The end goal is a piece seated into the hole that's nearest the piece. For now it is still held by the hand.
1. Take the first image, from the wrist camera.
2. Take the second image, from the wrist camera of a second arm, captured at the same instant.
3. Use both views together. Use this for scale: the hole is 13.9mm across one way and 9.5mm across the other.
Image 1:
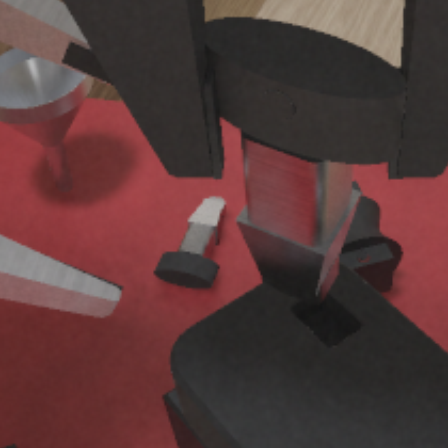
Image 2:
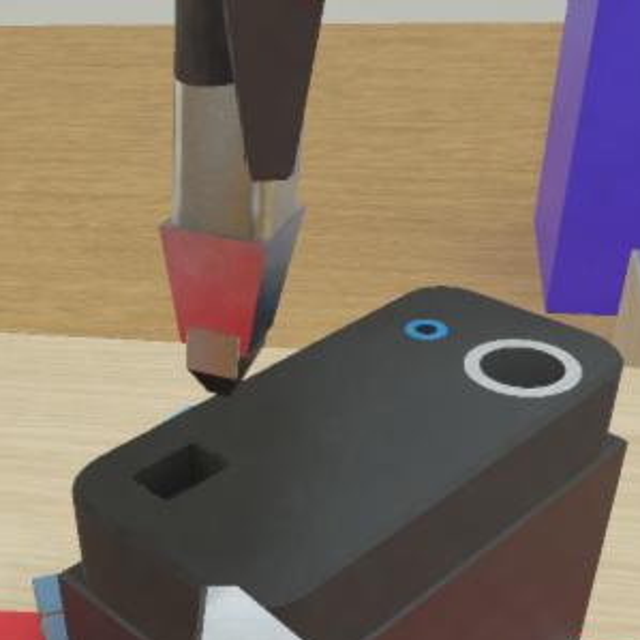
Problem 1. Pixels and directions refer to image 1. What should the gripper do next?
Swing the piece's tail end 5° away from the camera, pivoting on its bottom. Twist it 25° clockwise, as seen from its tail end. Shift the piece 5.2 mm right and 7.5 mm away from the camera. Then slide it straight in.
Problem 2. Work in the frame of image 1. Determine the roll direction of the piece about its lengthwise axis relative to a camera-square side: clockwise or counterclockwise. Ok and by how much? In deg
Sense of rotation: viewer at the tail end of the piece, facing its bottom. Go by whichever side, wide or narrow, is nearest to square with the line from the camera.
clockwise, 27°
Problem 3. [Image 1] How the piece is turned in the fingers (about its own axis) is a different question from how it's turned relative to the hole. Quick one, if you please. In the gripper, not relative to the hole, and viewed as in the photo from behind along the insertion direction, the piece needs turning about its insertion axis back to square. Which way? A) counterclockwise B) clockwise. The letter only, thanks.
A
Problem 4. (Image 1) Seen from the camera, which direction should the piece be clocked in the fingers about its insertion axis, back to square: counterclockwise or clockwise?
counterclockwise
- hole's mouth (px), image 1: (326, 315)
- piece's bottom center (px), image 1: (300, 292)
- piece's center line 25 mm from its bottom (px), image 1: (299, 209)
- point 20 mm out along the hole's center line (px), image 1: (326, 255)
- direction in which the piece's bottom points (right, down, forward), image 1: [-0.02, 0.69, 0.72]
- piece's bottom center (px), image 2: (224, 386)
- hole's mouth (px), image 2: (179, 469)
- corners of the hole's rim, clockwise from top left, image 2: (128, 475), (191, 440), (230, 462), (166, 499)
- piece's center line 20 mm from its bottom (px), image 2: (231, 257)
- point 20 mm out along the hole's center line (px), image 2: (171, 360)
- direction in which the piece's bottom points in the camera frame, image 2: [-0.03, 0.80, 0.59]
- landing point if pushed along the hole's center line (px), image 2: (228, 484)
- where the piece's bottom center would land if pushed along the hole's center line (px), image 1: (301, 344)
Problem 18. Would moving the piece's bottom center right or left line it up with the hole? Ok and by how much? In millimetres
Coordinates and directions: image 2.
left, 7.7 mm
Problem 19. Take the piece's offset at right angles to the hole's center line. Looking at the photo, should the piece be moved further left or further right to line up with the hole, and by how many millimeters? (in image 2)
Further left, 7.7 mm
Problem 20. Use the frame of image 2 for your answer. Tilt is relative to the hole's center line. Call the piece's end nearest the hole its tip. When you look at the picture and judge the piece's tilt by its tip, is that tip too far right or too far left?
The tip is too far left.
